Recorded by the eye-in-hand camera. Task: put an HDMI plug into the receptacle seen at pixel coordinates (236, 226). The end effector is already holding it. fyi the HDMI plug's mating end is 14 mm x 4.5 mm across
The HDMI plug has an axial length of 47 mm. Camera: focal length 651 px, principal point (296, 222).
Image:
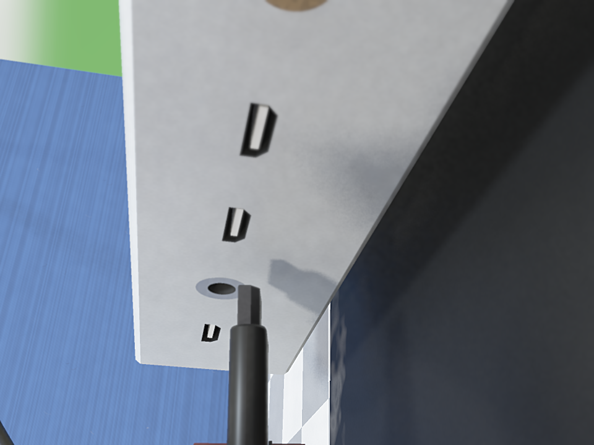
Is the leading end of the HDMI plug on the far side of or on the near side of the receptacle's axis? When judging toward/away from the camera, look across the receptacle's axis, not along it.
Far side

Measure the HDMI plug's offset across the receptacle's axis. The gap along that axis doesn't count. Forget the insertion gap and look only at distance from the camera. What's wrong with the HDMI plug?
Too far from the camera.

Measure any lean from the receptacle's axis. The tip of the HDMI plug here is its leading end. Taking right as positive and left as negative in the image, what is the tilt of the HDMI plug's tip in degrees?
-2.5°

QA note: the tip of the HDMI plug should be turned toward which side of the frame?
Right

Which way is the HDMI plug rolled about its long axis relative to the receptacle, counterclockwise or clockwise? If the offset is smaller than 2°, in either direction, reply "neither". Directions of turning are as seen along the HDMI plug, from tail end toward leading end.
Counterclockwise

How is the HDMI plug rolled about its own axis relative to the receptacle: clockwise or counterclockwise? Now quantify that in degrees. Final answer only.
Counterclockwise, 10.5°

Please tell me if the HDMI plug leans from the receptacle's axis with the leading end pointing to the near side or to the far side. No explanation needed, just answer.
Near side

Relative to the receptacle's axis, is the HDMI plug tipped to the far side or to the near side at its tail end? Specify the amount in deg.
Far side, 6.7°

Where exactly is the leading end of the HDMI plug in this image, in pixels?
(250, 294)

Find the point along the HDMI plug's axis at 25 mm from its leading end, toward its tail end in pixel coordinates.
(248, 412)

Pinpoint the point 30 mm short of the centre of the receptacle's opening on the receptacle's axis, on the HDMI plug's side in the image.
(225, 366)

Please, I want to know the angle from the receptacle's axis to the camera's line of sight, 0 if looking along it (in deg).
59.9°

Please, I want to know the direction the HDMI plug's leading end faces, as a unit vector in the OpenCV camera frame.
[-0.01, -0.92, 0.40]

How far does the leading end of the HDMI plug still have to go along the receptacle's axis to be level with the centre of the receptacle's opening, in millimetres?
9.0 mm

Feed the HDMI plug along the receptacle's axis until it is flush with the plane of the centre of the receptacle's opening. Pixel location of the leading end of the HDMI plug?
(252, 258)

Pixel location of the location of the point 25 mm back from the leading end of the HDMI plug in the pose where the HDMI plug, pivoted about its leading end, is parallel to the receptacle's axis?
(243, 409)
